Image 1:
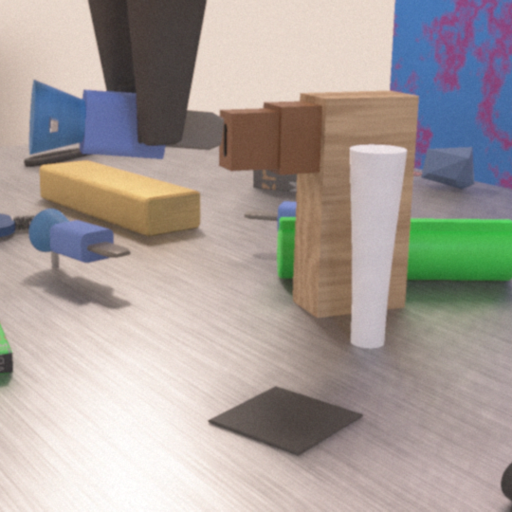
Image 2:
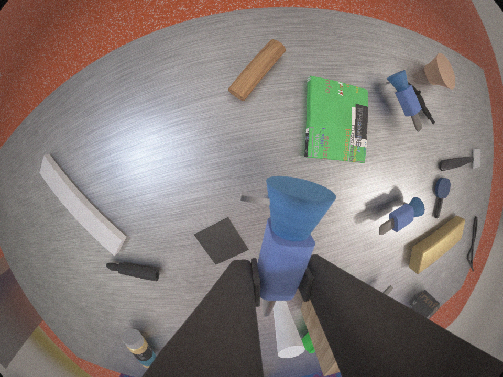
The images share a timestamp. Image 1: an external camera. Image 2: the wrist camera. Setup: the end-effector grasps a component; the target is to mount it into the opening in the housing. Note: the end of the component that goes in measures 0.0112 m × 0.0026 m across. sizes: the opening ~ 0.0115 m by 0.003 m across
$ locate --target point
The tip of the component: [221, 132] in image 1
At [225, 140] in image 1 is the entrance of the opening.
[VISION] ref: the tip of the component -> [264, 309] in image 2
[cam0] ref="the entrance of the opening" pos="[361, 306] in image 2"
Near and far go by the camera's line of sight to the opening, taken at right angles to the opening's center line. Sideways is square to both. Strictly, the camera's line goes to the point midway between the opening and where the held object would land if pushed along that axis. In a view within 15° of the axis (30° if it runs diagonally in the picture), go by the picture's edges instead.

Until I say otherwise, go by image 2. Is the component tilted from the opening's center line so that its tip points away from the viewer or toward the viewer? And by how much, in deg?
away, 0.3°

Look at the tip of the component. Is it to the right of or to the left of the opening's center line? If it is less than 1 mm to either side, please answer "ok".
left

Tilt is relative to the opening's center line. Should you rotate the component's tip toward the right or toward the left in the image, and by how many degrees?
Toward the right, 9.3°

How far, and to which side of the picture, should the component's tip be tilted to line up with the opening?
9.3° to the right

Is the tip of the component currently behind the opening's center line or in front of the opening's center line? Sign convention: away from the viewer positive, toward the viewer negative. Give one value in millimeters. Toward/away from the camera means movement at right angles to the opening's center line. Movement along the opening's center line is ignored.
-48.0

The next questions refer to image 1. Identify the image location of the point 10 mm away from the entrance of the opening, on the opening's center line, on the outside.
[199, 141]

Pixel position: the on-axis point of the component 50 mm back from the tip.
[47, 118]

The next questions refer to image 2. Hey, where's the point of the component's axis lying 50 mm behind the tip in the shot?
[298, 200]

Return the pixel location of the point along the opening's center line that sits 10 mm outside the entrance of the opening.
[366, 295]

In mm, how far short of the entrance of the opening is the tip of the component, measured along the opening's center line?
27.2 mm

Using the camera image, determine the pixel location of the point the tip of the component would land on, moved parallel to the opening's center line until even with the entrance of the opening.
[261, 341]

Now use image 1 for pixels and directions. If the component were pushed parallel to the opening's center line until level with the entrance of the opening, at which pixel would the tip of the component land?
[306, 128]

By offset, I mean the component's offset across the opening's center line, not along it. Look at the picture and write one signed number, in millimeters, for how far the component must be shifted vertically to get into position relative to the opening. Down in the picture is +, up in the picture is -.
+2.7 mm

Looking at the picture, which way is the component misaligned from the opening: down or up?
Up
